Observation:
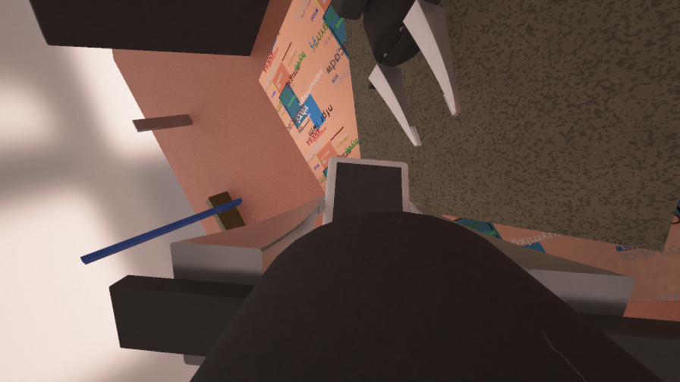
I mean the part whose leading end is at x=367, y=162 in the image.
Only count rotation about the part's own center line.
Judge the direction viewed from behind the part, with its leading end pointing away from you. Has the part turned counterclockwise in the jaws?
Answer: no
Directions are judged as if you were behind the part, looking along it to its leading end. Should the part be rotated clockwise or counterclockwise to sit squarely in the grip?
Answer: counterclockwise
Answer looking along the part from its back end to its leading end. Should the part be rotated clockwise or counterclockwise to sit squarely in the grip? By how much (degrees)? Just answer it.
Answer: counterclockwise, 5°
